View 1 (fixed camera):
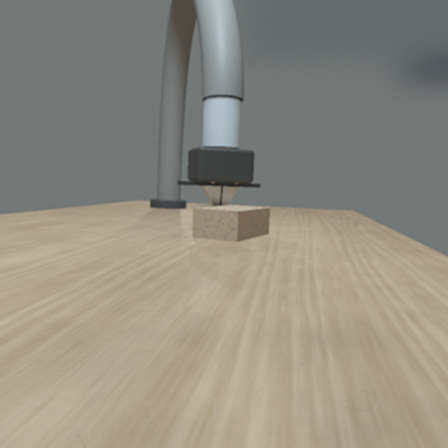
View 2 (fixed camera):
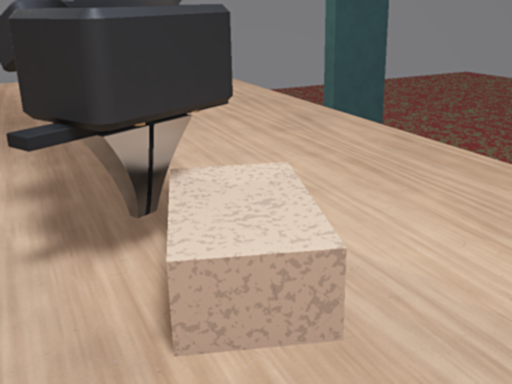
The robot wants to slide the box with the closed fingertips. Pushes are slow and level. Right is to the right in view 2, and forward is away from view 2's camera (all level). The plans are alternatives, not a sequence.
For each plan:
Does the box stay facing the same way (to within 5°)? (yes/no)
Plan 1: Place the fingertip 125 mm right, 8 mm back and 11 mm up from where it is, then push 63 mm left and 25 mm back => yes
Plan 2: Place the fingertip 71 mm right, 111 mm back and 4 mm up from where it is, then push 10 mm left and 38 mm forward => yes
